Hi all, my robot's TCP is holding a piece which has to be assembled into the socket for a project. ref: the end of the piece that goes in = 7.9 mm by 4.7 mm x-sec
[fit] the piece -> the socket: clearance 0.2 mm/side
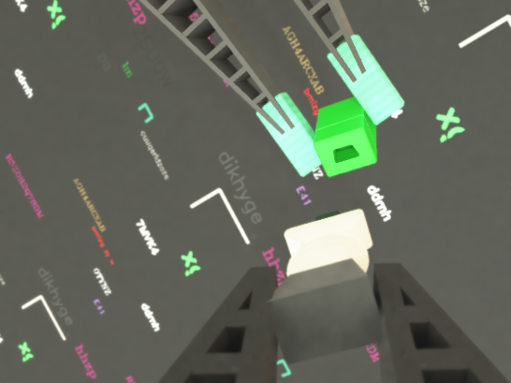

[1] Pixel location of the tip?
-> (328, 221)
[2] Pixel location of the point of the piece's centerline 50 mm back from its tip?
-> (326, 317)
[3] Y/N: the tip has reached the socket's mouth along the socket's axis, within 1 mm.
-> no
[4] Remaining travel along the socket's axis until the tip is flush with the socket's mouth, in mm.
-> 38 mm
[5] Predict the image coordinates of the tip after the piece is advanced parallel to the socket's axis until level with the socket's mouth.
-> (336, 144)
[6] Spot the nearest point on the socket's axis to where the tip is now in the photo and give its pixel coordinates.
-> (339, 232)
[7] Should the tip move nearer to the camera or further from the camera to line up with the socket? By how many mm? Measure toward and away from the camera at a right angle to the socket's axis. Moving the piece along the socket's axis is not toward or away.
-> further, 3 mm
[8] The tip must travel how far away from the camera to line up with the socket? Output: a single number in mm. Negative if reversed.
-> 3
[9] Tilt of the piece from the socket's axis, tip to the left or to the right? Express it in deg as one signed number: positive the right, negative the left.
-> -2
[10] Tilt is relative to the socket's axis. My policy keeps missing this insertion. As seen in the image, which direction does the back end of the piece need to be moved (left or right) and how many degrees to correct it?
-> Left, 2 degrees
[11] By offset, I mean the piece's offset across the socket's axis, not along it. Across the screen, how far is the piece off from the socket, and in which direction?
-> 3 mm to the left
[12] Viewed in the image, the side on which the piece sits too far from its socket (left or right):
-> Left
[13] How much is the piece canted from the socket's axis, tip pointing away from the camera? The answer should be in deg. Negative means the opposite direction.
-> 21
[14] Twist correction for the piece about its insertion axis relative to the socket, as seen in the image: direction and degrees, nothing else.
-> counterclockwise 4°
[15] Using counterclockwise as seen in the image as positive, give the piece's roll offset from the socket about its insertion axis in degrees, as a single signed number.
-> -4
